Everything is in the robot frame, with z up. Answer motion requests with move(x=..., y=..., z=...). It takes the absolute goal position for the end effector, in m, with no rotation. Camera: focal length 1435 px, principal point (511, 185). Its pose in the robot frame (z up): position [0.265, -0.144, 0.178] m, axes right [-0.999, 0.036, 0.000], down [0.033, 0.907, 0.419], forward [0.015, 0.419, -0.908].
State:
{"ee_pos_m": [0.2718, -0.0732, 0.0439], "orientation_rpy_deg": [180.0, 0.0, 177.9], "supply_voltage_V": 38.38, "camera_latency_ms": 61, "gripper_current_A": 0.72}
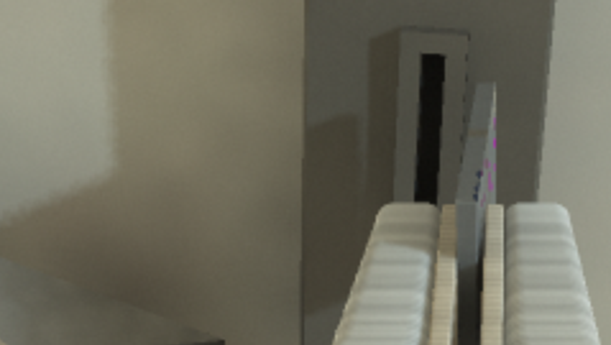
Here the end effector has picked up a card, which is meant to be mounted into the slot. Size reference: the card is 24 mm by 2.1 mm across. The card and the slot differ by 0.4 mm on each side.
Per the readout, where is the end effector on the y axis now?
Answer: -0.0732 m
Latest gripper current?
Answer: 0.72 A
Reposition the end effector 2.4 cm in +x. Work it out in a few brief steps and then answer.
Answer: Now at [0.2718, -0.0732, 0.0439]
Move by [0.0240, 0.0000, 0.0000]
x: 0.2718 + 0.0240 = 0.2958
y: -0.0732 + 0.0000 = -0.0732
z: 0.0439 + 0.0000 = 0.0439
Answer: move(x=0.2958, y=-0.0732, z=0.0439)
